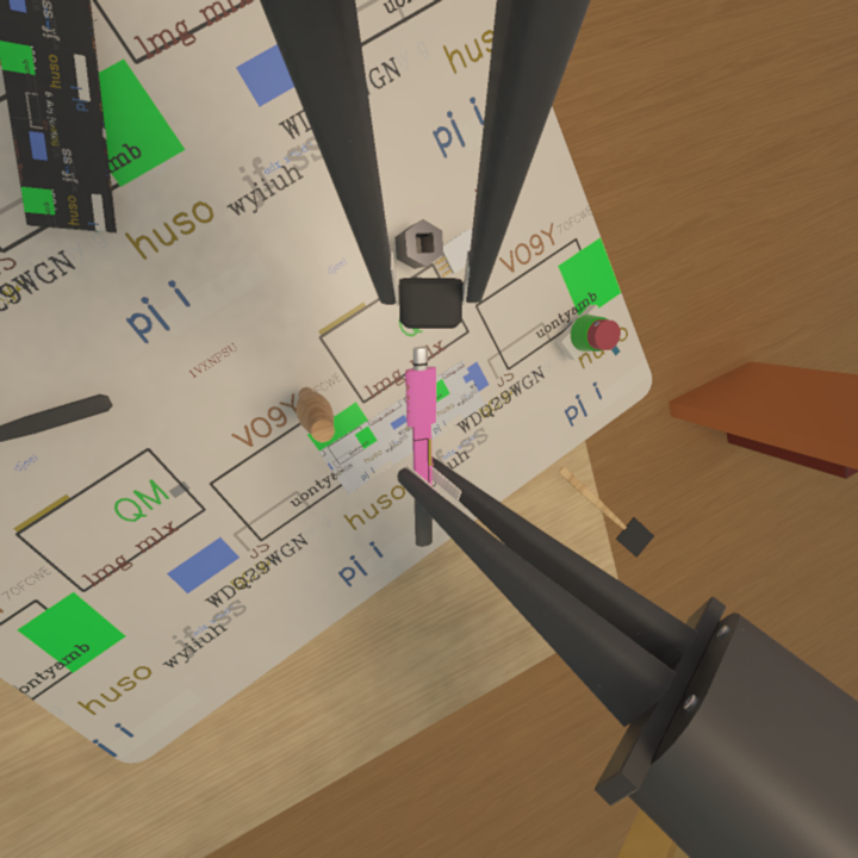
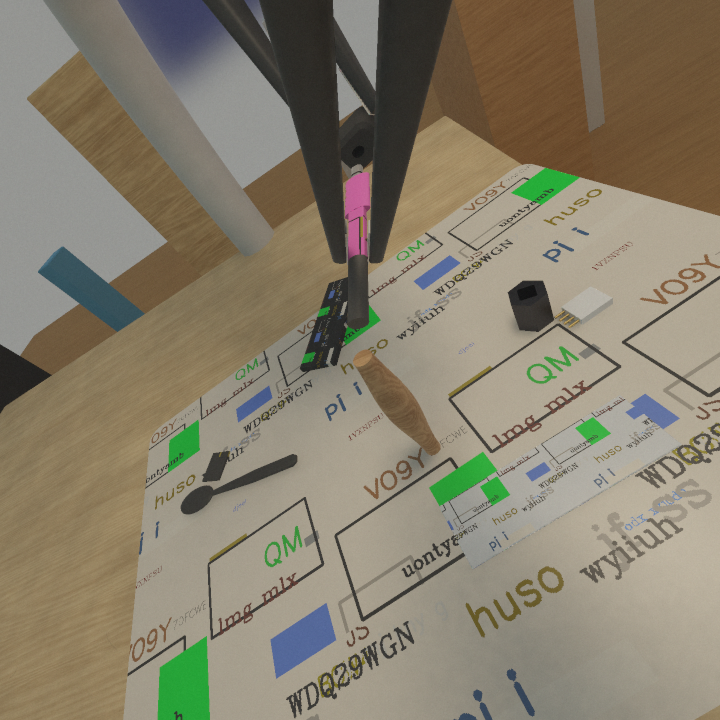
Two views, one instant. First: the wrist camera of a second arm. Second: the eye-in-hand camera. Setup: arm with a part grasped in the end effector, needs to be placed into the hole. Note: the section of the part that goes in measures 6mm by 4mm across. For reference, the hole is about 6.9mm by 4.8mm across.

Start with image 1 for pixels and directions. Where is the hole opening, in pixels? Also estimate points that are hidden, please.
[426, 324]

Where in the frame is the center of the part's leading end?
[420, 347]

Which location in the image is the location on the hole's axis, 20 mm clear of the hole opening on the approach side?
[426, 375]

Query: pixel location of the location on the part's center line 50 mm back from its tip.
[422, 459]

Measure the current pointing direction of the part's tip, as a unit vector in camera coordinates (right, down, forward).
[-0.01, -0.89, -0.45]

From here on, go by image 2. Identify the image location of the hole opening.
[358, 151]

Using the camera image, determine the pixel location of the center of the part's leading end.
[357, 168]

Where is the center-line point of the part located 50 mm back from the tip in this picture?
[357, 239]

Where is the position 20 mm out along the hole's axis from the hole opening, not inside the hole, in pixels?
[357, 176]

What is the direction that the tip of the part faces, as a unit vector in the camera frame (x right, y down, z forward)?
[-0.01, -0.86, 0.51]

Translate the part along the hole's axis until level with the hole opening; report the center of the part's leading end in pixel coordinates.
[357, 157]

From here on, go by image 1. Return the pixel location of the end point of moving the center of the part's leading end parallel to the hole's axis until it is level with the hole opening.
[420, 323]

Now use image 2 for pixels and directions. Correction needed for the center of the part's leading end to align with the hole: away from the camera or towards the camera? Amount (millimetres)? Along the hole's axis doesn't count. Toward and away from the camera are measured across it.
towards, 3.0 mm

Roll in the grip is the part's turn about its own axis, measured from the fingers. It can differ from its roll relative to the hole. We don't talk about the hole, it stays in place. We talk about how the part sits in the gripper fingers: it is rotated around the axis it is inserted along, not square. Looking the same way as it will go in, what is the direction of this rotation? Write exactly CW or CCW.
CCW

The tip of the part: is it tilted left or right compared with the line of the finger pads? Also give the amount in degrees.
0 degrees

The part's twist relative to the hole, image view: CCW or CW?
CW

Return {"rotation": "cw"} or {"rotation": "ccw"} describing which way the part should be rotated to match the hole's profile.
{"rotation": "ccw"}

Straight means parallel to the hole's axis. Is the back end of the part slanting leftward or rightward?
It slants rightward.

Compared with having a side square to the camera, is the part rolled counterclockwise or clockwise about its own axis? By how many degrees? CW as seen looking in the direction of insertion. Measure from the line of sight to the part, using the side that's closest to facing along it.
counterclockwise, 29 degrees

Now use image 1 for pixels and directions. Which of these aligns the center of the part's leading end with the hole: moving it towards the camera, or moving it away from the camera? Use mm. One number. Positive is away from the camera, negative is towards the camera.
-1.7
